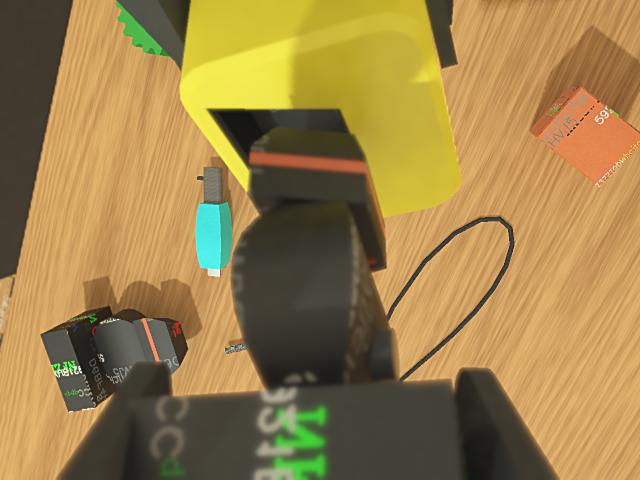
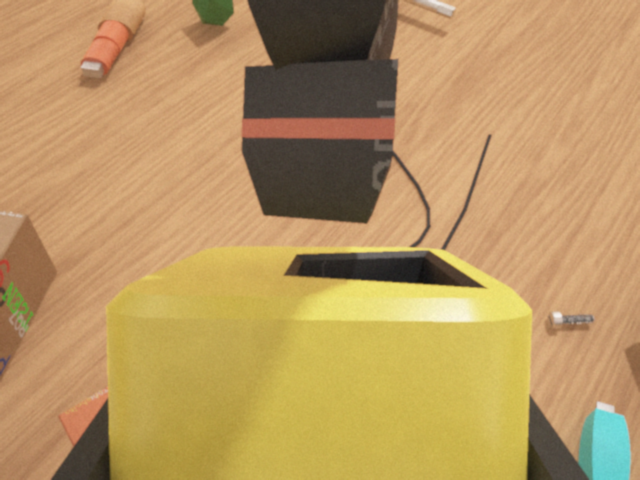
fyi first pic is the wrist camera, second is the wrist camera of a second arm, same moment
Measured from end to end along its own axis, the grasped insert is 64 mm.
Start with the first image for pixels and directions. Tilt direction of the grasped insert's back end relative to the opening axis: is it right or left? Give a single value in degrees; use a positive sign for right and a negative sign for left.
-3
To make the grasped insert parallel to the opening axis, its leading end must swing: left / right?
left
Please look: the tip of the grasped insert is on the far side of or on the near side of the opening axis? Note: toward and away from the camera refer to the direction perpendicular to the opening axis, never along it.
near side
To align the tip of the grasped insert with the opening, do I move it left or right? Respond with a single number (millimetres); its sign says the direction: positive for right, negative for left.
-4.5
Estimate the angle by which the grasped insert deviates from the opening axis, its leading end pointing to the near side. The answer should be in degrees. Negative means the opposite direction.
0
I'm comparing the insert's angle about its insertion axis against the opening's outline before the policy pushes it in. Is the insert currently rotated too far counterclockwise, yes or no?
No.
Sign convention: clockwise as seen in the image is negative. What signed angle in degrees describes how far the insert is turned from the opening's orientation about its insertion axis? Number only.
-5
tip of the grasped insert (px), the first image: (328, 166)
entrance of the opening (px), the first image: (304, 164)
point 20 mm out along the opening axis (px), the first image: (306, 251)
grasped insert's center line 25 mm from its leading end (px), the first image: (327, 291)
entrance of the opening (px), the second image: (370, 263)
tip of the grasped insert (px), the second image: (322, 215)
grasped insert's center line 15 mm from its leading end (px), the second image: (328, 95)
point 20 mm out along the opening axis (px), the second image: (372, 115)
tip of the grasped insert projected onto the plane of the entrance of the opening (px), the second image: (322, 268)
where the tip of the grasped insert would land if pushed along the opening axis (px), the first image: (327, 137)
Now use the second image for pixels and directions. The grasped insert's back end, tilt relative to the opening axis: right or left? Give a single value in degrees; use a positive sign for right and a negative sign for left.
3
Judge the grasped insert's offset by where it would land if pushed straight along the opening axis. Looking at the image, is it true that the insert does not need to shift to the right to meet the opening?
No
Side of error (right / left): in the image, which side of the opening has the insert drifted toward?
Left
